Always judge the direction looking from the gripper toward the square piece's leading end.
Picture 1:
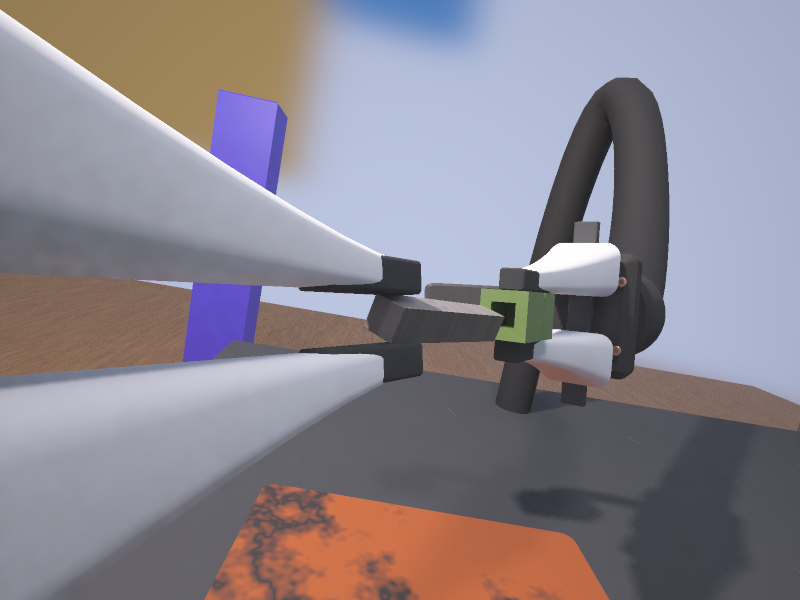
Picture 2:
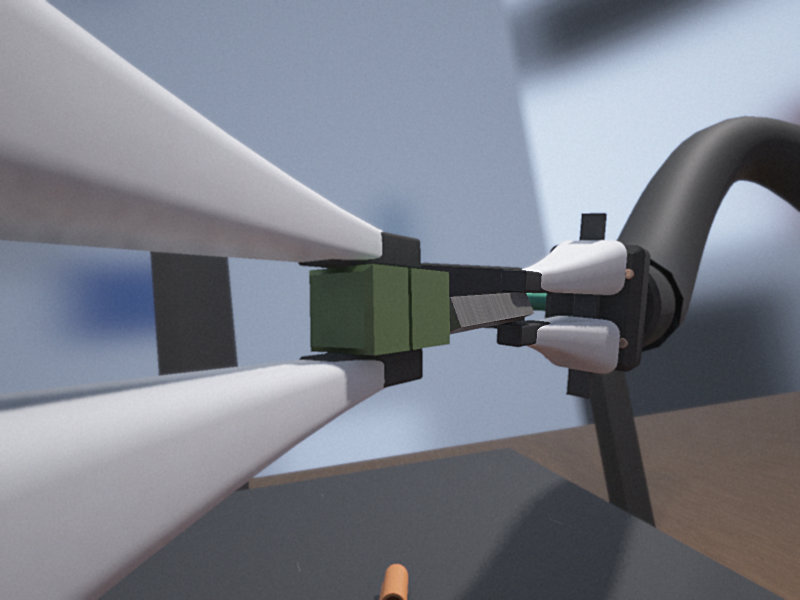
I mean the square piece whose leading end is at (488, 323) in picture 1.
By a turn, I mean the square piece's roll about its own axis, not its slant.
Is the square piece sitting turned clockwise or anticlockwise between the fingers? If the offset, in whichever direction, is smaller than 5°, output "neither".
Clockwise

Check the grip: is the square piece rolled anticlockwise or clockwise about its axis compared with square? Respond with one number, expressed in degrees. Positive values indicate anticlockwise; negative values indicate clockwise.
-26

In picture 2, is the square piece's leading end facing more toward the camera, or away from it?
Toward
